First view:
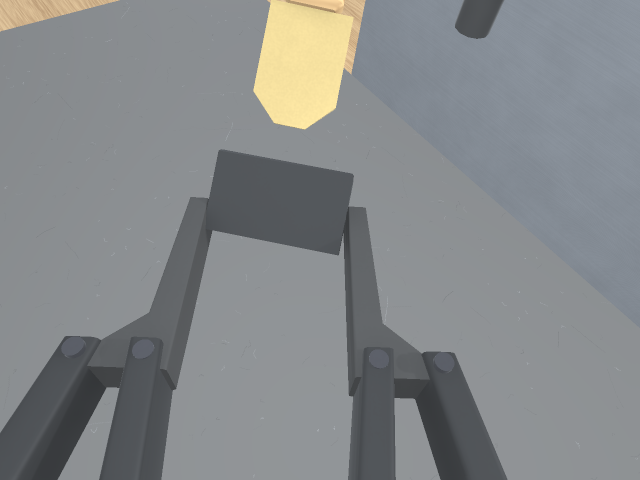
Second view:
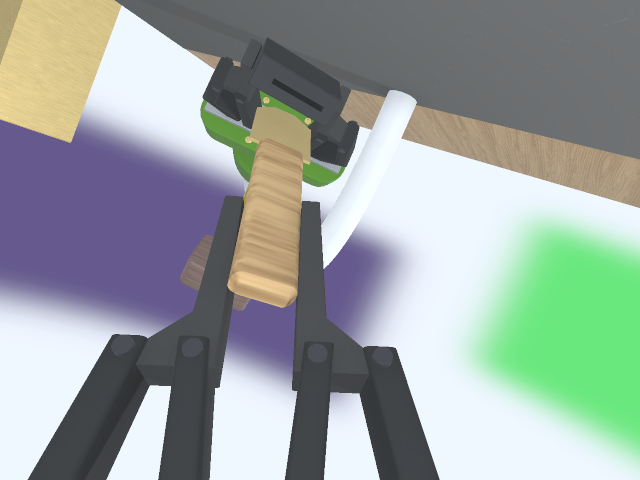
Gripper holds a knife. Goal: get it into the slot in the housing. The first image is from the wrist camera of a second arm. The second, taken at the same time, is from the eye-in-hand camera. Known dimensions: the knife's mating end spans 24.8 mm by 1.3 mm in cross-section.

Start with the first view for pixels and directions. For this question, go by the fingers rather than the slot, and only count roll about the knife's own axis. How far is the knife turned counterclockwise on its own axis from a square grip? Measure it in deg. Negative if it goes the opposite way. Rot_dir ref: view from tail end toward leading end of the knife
-21
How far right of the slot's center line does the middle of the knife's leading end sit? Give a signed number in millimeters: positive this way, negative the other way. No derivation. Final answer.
-4.1
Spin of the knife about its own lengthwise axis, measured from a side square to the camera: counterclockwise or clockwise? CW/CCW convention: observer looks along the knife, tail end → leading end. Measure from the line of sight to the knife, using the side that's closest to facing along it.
clockwise
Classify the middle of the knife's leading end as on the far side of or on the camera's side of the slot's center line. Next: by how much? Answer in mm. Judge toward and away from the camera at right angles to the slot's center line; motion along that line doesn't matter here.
camera's side, 5.2 mm
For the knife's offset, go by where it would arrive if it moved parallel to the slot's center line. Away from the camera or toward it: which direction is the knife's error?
Toward the camera.
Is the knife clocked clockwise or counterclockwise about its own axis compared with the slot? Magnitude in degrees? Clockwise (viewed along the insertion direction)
counterclockwise, 6 deg
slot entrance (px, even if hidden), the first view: (295, 166)
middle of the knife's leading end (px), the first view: (289, 126)
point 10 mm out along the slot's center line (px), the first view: (301, 134)
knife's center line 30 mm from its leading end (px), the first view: (309, 27)
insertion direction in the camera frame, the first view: [-0.19, 0.98, 0.00]
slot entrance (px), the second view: (298, 95)
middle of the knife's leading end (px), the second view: (285, 112)
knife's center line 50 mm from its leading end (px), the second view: (277, 171)
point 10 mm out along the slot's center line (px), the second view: (297, 104)
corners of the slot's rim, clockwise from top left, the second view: (274, 78), (324, 107), (321, 112), (271, 83)
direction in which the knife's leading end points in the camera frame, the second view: [-0.01, -0.65, 0.76]
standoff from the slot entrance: 10.4 mm
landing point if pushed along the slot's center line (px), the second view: (286, 102)
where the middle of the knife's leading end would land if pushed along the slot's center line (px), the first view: (282, 160)
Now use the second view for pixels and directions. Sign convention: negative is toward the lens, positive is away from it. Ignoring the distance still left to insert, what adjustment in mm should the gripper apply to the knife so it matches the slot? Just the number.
-4.1
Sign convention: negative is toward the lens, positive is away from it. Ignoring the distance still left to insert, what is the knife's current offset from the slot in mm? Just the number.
4.1
